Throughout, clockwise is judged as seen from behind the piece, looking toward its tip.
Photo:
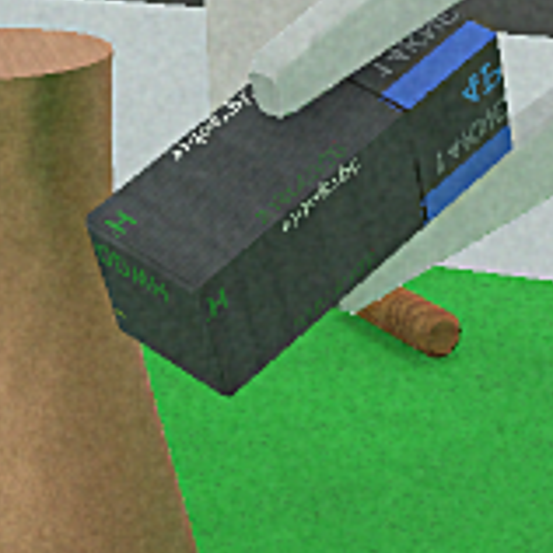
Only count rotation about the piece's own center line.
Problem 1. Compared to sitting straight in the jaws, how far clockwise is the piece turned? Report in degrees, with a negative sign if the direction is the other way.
-13
